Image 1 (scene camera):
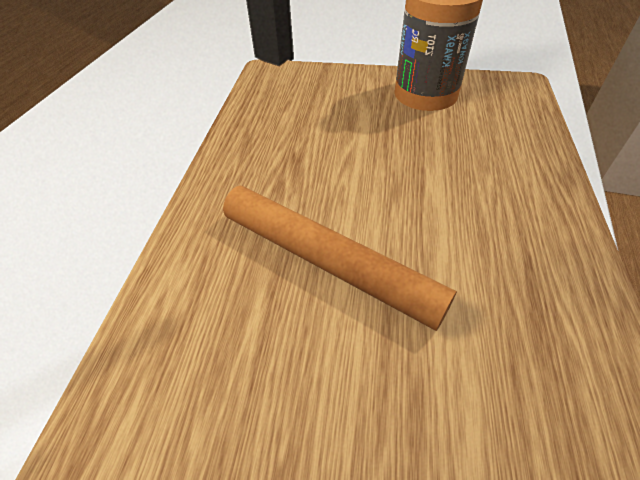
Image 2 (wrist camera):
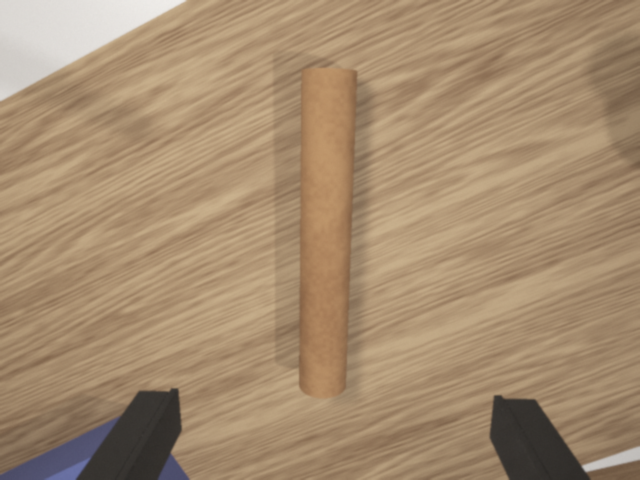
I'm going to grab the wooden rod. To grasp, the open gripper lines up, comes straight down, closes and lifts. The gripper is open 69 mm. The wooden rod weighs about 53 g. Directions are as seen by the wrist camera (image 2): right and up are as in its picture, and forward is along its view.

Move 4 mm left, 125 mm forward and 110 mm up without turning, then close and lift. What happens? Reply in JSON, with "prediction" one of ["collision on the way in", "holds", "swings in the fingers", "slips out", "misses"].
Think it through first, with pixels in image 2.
Open fingertips: (247, 93) and (389, 93)
Their height above the table: 6 mm
Way in: clear.
The fingers overlap it by 20 mm from their tips.
Width at the pads: 25 mm
Once gripped, the pads press on it head-on.
Weight: about 53 g
Center of mass: (325, 241), 73 mm horizontally from the middle of where it's gripped
The pads can hold that.
Answer: {"prediction": "holds"}
